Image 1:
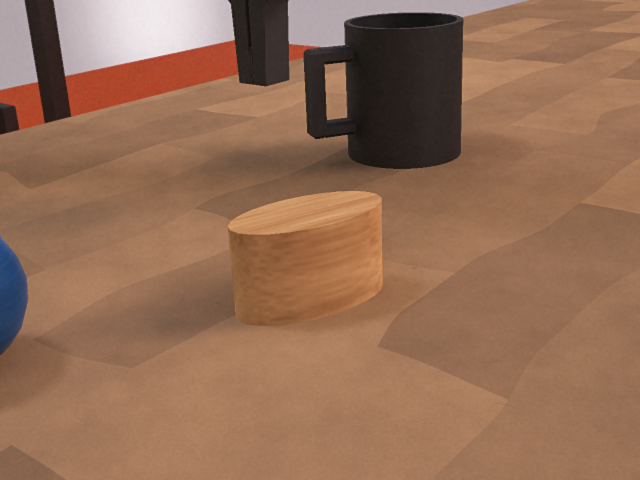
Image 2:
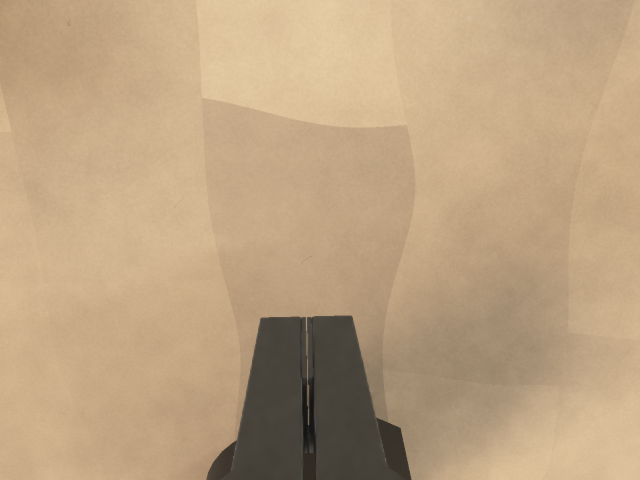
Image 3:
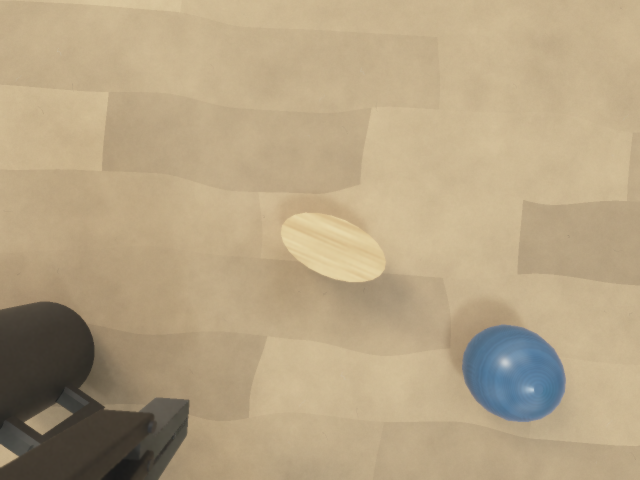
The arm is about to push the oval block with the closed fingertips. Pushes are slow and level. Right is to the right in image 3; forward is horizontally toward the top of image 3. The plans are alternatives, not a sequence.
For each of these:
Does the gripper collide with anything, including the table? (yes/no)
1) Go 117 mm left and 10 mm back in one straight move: yes
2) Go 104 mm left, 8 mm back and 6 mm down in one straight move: yes
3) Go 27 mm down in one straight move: no
